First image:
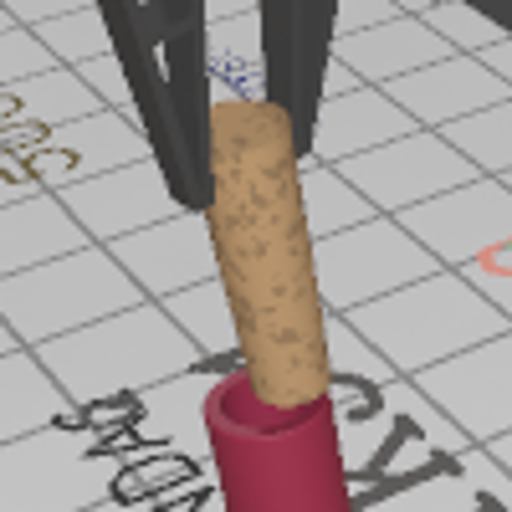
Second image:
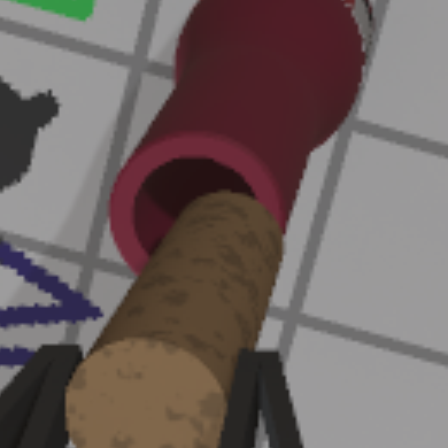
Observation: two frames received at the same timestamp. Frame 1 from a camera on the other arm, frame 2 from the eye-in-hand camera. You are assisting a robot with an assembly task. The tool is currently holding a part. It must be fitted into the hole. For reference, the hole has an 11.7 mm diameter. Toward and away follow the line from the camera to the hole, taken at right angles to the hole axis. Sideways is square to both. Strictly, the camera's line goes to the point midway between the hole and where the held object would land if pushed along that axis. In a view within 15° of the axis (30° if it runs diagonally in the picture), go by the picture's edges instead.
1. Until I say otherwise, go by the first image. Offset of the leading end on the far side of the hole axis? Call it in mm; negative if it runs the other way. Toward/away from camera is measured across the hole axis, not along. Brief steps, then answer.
The first image: leading end at (291, 381), hole at (266, 399)
The second image: leading end at (227, 245), hole at (196, 218)
Let g be the gap along the axis, d the offset away from the first image's camera, and s the offset to the right in the first image
s ≈ 3.6 mm
In the first image it looks 1.7 mm out along the axis: 0.81 g + 0.58 d - 0.01 s = 1.7
In the second image it looks 1.0 mm out along the axis: 0.32 g - 0.93 d + 0.18 s = 1.0
Solving: g = 1.9 mm, d = 0.3 mm
Answer: 0.3

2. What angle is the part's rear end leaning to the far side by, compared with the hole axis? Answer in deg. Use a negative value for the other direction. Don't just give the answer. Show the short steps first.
If it were straight, the part would be seen about 55° from end-on
It's seen about 52° from end-on
Its rear end leans 55 - 52 = 3° to the near side, so its leading end points to the far side
Answer: -3
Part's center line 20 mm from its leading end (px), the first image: (263, 251)
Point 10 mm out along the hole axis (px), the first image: (252, 335)
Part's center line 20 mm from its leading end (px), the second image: (188, 327)
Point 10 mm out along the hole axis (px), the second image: (180, 251)
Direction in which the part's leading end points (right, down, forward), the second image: [0.05, -0.33, 0.94]
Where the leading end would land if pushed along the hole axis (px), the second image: (230, 238)
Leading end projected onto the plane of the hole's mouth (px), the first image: (294, 393)

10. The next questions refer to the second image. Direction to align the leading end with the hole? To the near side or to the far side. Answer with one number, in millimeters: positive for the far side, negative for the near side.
-0.5
